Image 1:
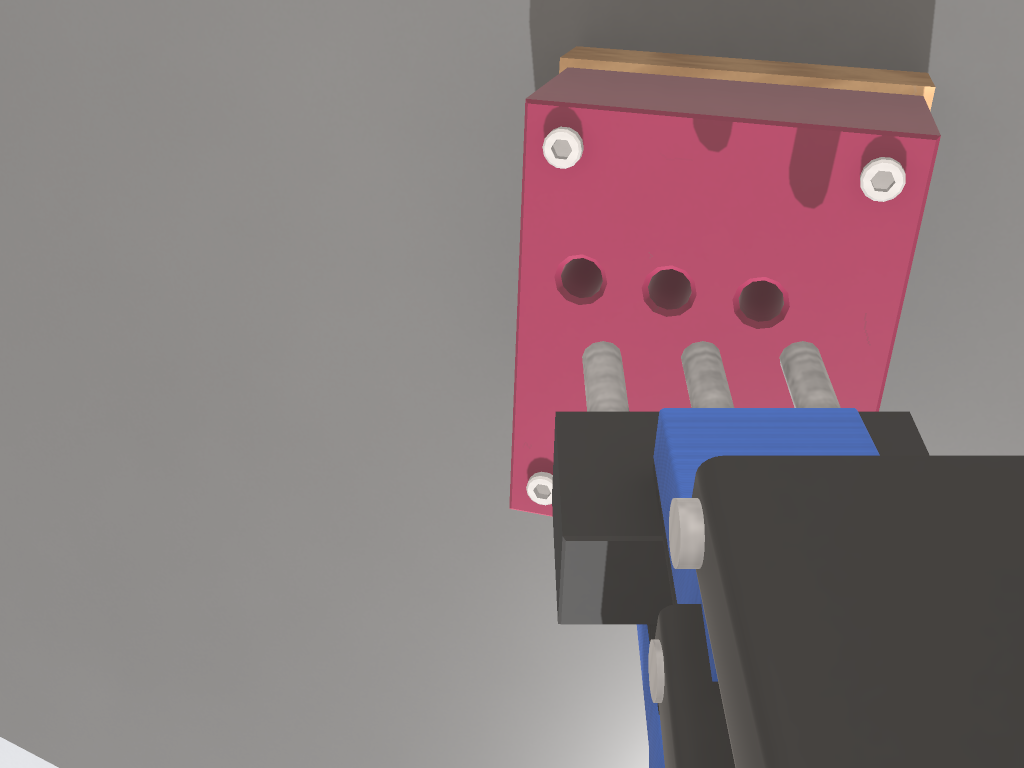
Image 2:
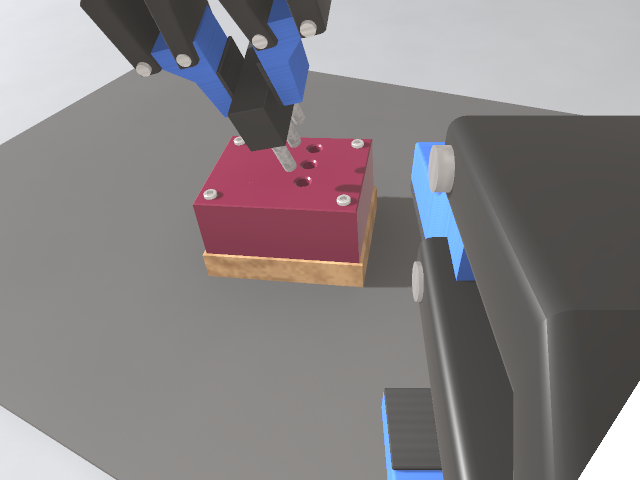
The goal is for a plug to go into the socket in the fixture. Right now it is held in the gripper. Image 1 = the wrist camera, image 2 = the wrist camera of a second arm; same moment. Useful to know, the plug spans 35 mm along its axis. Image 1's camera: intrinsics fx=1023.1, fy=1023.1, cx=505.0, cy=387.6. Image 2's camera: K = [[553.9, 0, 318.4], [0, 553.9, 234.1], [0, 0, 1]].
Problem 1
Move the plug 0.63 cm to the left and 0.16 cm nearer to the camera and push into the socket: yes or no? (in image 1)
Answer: No. Tilt the plug's back end 18 degrees to the left and 11 degrees nearer to the camera, pivoting on its leading end. Then make that move, and guide it straight in.
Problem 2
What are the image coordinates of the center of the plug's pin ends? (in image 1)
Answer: (700, 356)
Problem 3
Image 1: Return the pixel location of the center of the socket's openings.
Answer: (669, 291)
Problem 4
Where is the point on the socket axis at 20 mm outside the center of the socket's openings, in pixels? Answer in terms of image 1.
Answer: (646, 351)
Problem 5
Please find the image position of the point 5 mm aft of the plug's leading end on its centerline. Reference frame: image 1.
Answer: (706, 383)
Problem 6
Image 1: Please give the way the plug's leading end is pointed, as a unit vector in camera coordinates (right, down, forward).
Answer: [0.00, -0.64, 0.77]
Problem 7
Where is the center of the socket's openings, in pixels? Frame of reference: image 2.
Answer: (308, 164)
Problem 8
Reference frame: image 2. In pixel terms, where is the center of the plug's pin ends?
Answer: (295, 142)
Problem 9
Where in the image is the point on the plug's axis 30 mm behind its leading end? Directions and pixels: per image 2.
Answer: (262, 83)
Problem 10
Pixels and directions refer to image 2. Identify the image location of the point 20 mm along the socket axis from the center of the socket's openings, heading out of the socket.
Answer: (303, 119)
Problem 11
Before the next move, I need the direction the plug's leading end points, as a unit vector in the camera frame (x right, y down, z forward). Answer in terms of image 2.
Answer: [0.35, 0.55, 0.76]
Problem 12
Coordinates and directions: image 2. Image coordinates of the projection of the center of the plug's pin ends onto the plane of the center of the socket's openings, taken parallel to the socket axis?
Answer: (299, 172)
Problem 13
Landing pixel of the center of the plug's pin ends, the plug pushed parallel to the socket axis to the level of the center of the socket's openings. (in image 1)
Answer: (711, 316)
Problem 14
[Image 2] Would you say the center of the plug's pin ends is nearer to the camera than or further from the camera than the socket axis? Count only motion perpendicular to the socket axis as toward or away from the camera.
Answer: Nearer
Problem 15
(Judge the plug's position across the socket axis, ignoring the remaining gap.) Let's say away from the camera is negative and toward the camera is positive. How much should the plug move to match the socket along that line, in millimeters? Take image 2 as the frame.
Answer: -5.0 mm
